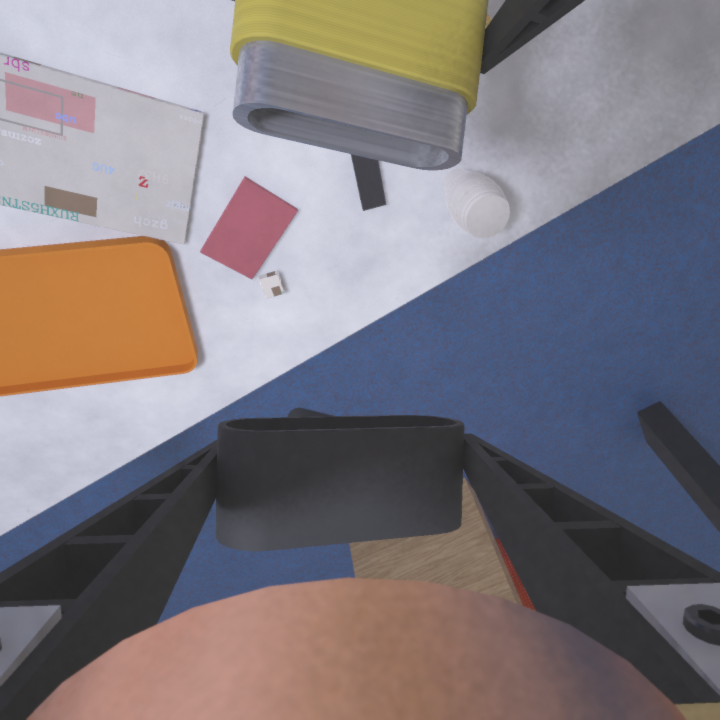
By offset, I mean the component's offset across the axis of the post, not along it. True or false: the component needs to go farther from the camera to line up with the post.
False
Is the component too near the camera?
No
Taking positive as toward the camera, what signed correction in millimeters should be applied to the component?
+1.5 mm
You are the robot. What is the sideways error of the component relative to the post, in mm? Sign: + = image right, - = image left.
+6.8 mm
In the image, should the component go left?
Yes
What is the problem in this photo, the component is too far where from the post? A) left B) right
B
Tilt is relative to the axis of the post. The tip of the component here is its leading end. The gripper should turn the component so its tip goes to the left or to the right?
So the tip goes to the right.
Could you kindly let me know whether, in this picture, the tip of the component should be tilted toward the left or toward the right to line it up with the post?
The tip should be tilted toward the right.
